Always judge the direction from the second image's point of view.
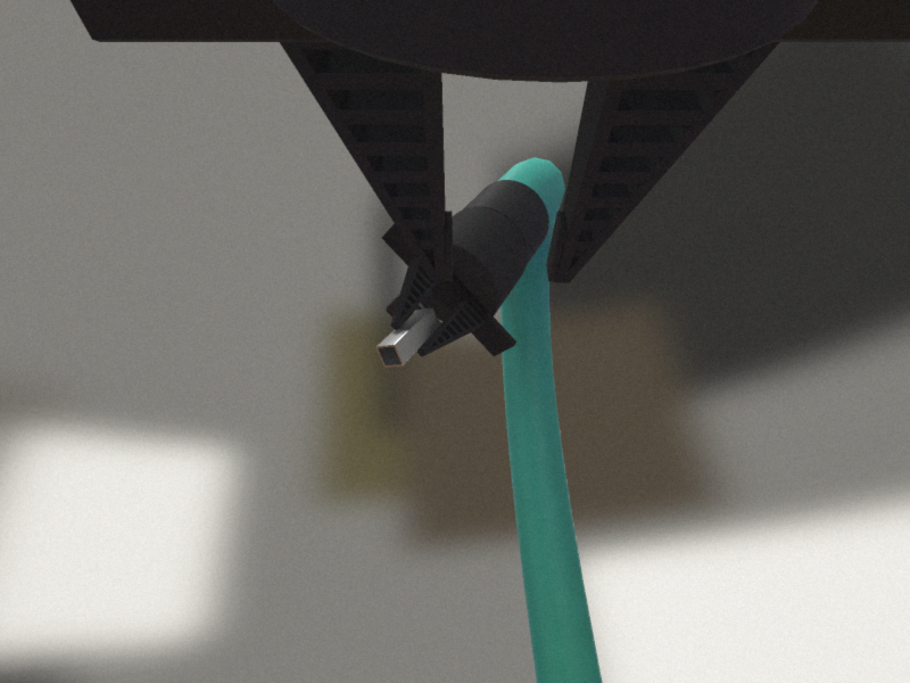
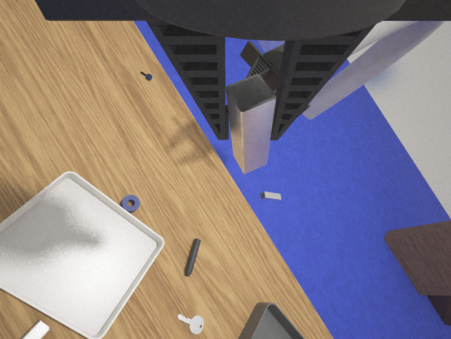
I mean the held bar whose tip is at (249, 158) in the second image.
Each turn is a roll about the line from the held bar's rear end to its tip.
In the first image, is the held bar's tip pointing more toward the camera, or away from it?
toward

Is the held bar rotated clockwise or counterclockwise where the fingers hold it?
counterclockwise

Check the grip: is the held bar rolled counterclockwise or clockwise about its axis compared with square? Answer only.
counterclockwise
